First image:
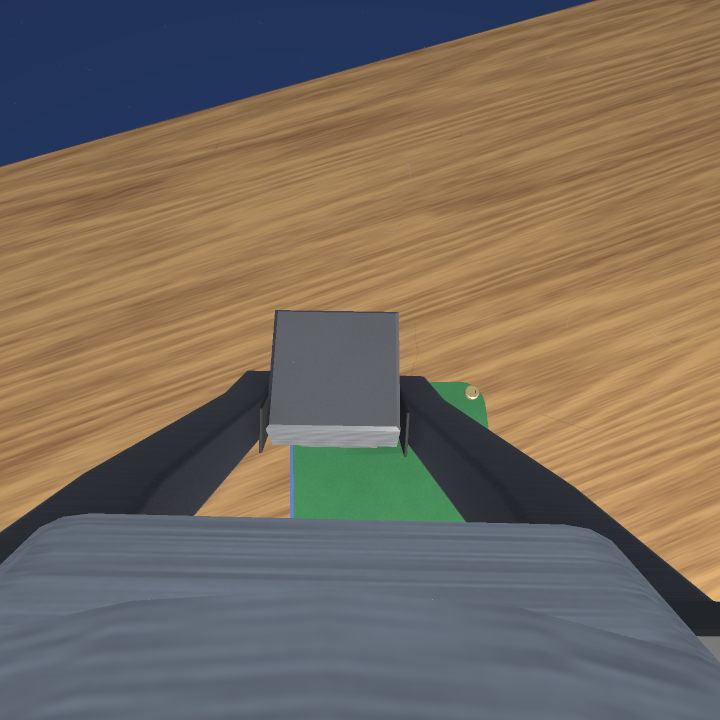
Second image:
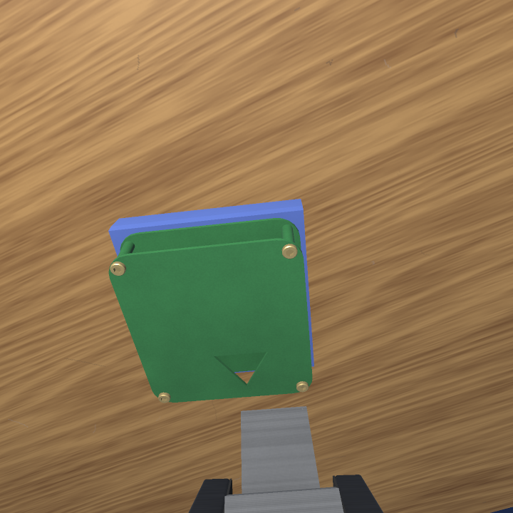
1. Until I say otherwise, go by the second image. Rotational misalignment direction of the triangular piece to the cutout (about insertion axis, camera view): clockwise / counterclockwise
clockwise

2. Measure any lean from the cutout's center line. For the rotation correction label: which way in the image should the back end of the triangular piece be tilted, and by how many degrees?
Left, 3°

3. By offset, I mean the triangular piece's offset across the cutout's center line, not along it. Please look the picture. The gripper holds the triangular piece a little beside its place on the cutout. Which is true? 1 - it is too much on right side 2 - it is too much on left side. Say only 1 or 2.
1

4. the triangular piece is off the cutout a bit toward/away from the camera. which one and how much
toward, 8.9 mm

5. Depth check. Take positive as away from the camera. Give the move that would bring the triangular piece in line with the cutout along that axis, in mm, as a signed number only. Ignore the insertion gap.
+8.9

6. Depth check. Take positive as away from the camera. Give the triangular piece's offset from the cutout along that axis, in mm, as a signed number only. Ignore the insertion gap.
-8.9
